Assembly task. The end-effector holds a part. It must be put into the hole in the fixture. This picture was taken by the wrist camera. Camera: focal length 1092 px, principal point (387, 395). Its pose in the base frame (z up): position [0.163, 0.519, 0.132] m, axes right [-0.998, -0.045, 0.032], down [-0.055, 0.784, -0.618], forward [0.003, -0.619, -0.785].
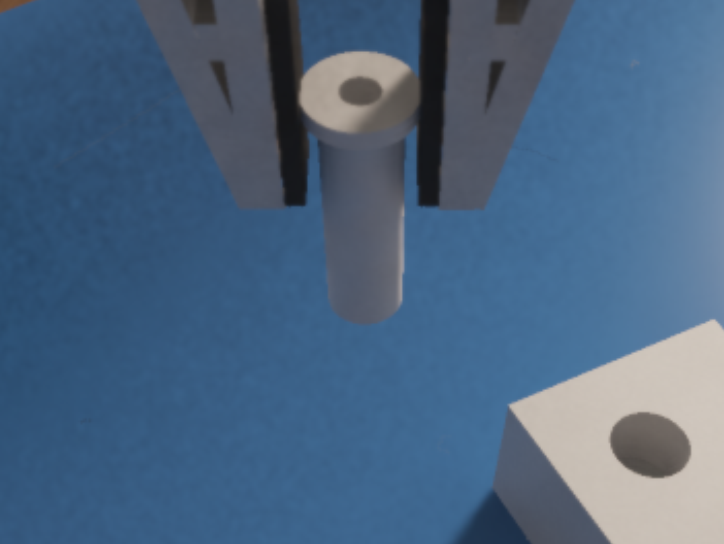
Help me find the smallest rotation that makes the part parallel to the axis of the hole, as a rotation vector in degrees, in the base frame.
[3, -2, 0]

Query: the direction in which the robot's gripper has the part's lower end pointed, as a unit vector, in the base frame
[-0.03, -0.06, -1.00]

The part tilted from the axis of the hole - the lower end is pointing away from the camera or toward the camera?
Away

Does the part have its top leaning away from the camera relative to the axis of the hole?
No

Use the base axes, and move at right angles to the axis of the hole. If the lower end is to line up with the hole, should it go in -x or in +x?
-x

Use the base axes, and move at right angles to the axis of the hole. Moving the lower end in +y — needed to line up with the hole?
Yes

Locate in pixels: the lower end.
(365, 295)

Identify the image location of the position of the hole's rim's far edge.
(653, 413)

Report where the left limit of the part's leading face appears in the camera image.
(329, 289)

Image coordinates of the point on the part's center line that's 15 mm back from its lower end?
(362, 198)

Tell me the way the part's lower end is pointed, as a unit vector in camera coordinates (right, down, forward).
[0.00, 0.57, 0.82]

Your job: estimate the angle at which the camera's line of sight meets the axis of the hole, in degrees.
39

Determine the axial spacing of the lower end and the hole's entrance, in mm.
23.9

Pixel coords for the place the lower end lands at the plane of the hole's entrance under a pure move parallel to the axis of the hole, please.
(362, 423)

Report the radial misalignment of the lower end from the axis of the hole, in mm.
37.0
